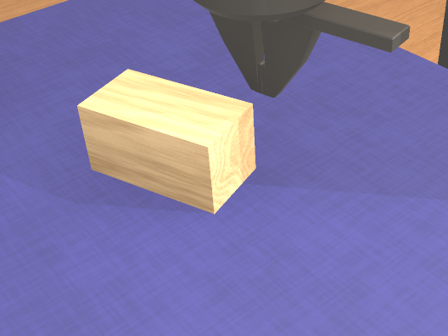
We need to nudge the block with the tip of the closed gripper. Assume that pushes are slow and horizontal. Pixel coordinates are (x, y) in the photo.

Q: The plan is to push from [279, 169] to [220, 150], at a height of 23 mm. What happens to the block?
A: It slides along with almost no turn.
